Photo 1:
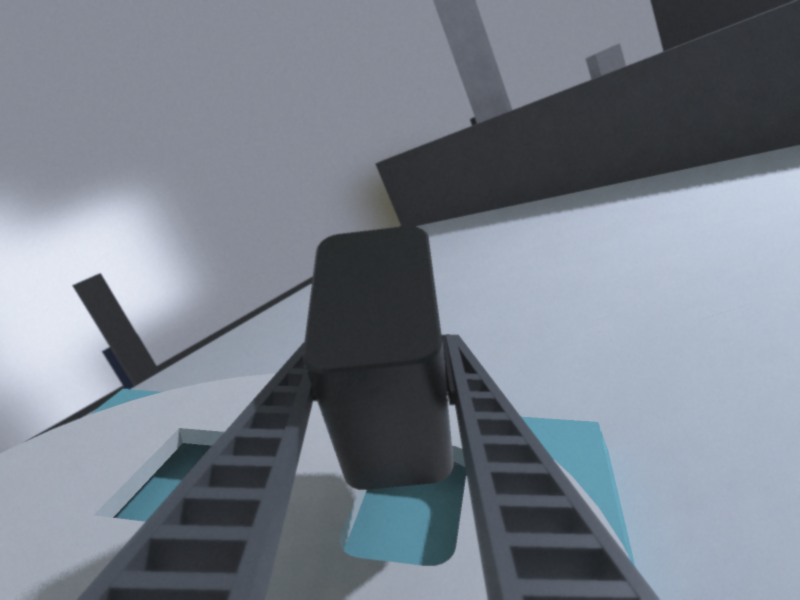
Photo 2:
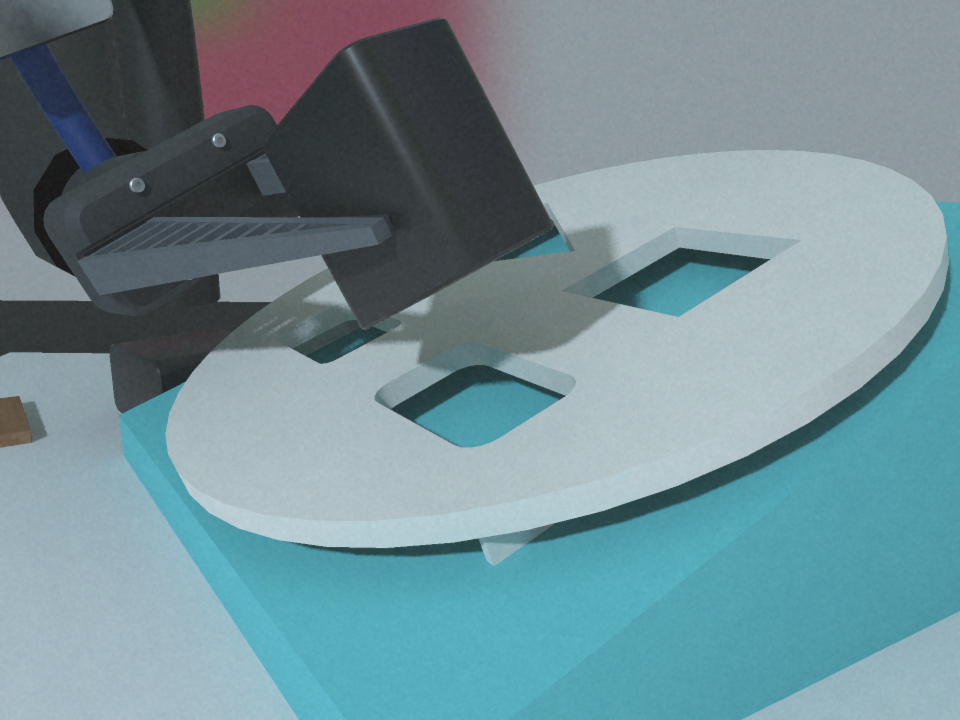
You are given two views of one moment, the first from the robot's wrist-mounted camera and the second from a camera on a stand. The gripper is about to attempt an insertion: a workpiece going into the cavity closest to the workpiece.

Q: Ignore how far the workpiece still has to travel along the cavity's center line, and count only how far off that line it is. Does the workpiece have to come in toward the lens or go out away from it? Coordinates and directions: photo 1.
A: in
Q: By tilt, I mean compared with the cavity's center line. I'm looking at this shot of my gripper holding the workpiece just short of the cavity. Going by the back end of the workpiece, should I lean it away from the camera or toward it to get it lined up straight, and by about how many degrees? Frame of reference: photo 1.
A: Away from the camera, 21°
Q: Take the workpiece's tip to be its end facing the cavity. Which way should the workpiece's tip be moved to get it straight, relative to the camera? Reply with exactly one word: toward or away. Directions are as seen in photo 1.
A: toward
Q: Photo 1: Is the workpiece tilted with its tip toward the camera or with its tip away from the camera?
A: It's tilted 21° with its tip away from the camera.
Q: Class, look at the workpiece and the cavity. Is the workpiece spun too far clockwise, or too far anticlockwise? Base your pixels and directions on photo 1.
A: anticlockwise
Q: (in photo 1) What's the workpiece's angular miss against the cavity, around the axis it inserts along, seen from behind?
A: 12 degrees counterclockwise
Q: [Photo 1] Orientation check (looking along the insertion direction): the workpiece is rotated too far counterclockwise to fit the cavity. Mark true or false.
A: True
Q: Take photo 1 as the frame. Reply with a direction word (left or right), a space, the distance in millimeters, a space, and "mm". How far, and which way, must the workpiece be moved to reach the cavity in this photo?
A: right 3.0 mm
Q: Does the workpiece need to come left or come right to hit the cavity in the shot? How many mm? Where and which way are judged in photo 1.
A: Right, 3.0 mm
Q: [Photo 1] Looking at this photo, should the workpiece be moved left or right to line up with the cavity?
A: It should be moved right.
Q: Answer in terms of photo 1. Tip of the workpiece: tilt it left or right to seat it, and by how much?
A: Left by 5°
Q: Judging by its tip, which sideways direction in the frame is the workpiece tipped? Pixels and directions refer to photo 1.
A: Right
